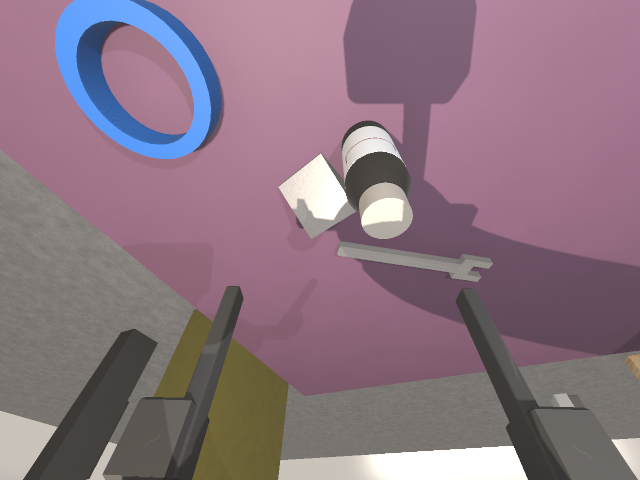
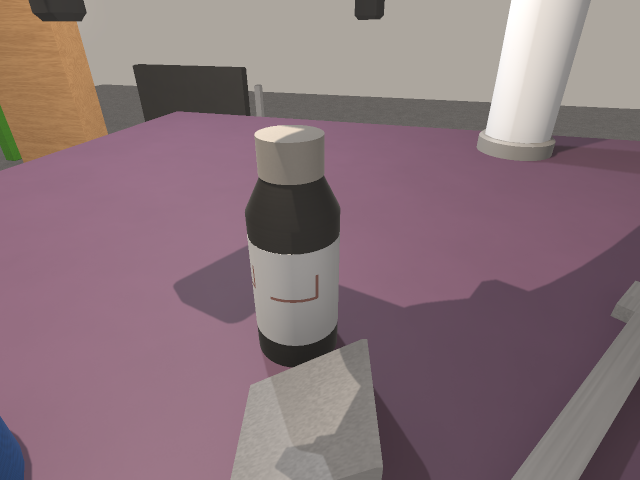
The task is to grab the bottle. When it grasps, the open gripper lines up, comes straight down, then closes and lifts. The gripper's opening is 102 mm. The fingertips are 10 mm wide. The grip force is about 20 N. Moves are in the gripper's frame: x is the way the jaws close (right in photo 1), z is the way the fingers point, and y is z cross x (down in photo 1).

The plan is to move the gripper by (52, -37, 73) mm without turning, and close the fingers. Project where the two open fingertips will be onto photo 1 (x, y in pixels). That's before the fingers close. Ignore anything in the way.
(346, 156) and (520, 155)

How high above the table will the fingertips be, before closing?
77 mm

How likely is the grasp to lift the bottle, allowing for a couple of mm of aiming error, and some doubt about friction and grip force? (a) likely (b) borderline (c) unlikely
c
